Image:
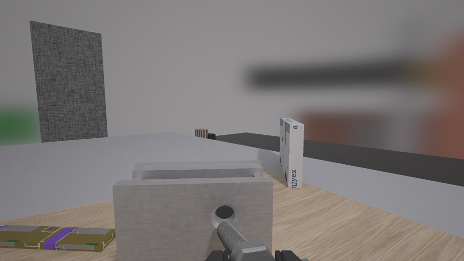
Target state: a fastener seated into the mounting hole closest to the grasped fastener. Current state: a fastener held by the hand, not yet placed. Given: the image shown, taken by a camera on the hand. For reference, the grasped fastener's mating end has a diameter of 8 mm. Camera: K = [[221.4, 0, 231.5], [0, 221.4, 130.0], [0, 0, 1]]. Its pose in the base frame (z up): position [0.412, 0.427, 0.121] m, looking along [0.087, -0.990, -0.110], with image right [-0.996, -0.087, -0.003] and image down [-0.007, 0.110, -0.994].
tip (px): (225, 229)
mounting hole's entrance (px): (224, 217)
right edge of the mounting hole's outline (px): (235, 216)
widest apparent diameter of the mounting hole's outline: 21 px
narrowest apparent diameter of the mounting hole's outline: 20 px
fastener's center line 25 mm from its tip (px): (242, 254)
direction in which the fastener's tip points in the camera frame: [-0.25, 0.12, 0.96]
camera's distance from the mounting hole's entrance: 10.5 cm
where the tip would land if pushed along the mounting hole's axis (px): (225, 224)
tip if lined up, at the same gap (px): (225, 222)

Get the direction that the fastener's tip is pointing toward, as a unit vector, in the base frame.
[0.33, -0.92, -0.22]

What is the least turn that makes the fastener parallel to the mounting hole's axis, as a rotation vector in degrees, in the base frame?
[-13, -2, -11]

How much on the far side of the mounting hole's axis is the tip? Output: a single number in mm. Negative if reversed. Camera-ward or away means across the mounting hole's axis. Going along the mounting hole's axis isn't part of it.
3.3

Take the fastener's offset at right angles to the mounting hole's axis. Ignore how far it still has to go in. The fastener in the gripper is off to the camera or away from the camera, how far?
Away from the camera, 3.3 mm.

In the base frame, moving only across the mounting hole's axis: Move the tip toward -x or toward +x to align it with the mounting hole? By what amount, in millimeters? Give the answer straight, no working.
0.0 mm

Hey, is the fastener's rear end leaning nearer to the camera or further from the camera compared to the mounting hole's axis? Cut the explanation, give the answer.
nearer

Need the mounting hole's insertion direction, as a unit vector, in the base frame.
[0.15, -0.99, 0.00]
